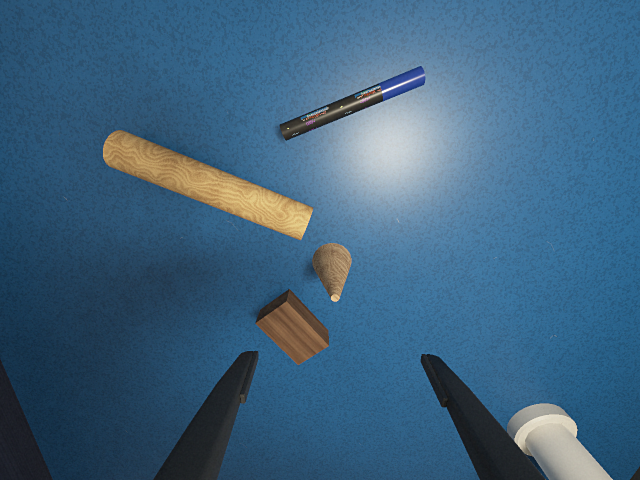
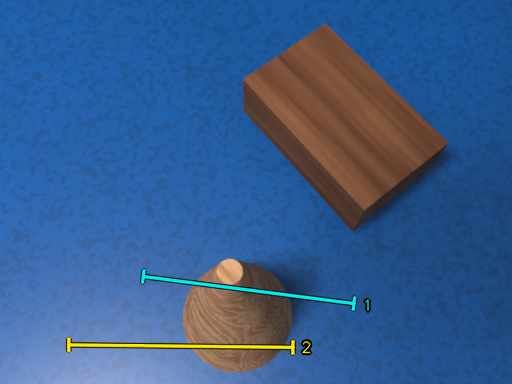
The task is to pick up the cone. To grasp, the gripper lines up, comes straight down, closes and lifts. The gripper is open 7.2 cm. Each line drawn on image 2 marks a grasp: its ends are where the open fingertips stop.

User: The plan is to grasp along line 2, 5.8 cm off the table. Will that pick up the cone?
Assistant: No.
